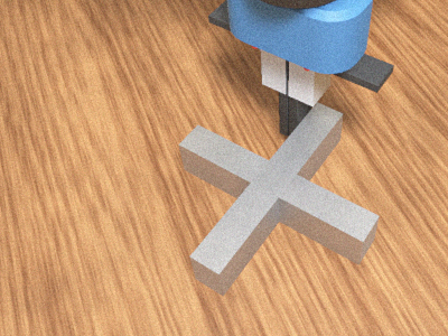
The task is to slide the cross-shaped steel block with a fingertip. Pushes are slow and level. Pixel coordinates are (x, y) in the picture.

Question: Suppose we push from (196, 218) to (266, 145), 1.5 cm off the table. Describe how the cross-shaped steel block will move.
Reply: It slides, and turns clockwise by about 35° (seen from above).
